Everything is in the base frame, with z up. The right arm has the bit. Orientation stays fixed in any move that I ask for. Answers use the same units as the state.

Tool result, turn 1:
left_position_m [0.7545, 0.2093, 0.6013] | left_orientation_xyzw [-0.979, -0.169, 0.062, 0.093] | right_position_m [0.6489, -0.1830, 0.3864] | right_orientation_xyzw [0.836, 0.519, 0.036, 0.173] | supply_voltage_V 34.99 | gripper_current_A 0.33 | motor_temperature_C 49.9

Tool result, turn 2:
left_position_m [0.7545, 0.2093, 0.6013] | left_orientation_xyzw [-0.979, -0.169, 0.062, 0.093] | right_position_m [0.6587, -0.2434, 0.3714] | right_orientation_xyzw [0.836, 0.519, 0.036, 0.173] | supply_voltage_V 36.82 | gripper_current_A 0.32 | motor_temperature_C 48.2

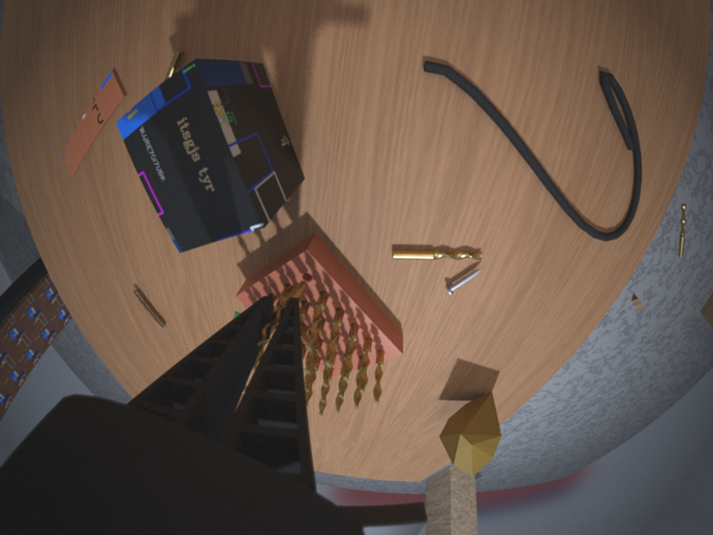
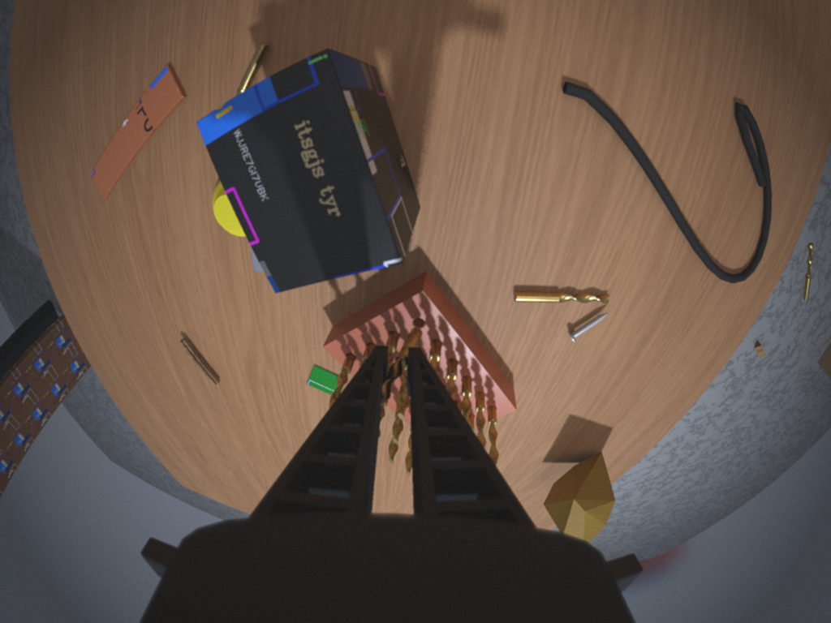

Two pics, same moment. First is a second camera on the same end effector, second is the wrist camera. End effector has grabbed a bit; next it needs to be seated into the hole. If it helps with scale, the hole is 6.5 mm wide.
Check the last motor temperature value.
48.2 C
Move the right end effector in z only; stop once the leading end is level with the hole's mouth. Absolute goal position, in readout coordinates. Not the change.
[0.6587, -0.2434, 0.3642]
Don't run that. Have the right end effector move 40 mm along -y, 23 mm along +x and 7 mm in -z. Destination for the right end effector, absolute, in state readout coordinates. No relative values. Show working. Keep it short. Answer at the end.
Now at [0.6587, -0.2434, 0.3714]
Move by [0.0230, -0.0400, -0.0070]
x: 0.6587 + 0.0230 = 0.6817
y: -0.2434 - 0.0400 = -0.2834
z: 0.3714 - 0.0070 = 0.3644
Answer: [0.6817, -0.2834, 0.3644]
